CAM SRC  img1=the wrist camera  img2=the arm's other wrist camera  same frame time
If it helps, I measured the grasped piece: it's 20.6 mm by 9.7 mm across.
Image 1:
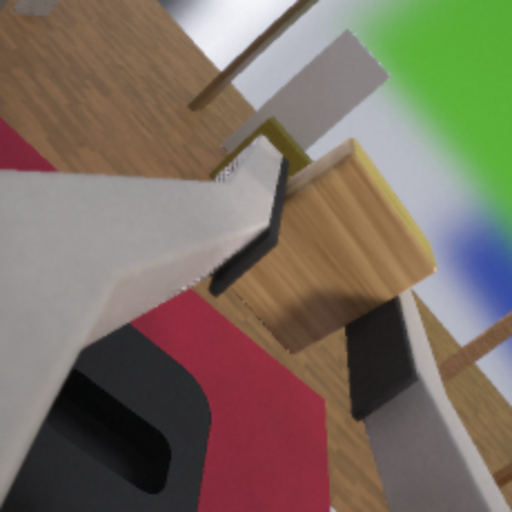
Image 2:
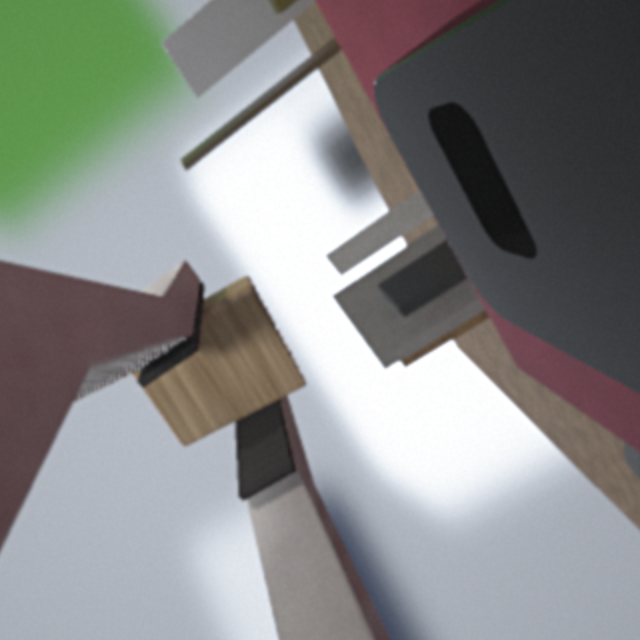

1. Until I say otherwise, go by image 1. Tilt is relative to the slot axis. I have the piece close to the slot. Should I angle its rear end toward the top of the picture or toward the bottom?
Top

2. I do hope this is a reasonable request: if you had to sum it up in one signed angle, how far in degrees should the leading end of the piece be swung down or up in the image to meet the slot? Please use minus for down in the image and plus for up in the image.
-7°

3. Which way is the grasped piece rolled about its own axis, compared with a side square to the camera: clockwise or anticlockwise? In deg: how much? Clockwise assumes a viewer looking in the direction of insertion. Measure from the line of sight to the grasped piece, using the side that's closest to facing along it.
Anticlockwise, 21°

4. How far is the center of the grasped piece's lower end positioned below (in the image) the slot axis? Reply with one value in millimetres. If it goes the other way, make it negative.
-2

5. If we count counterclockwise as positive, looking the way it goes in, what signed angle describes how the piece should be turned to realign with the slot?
3°
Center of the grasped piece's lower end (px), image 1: (253, 293)
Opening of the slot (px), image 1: (110, 431)
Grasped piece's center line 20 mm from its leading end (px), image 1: (367, 221)
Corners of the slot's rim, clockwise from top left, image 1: (63, 358), (174, 441), (161, 503), (35, 416)
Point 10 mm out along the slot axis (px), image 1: (144, 403)
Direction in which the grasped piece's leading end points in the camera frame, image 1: [-0.81, 0.52, 0.29]
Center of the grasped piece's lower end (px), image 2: (278, 329)
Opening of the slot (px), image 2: (480, 183)
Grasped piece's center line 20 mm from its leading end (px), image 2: (178, 382)
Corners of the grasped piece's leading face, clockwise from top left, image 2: (249, 274), (298, 364), (307, 385), (254, 287)
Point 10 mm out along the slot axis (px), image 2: (421, 223)
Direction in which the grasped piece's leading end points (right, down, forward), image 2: [0.87, -0.46, -0.16]
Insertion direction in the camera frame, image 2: [0.81, -0.54, -0.22]
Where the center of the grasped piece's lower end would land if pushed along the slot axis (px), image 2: (482, 194)
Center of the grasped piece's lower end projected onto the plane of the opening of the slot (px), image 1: (103, 419)
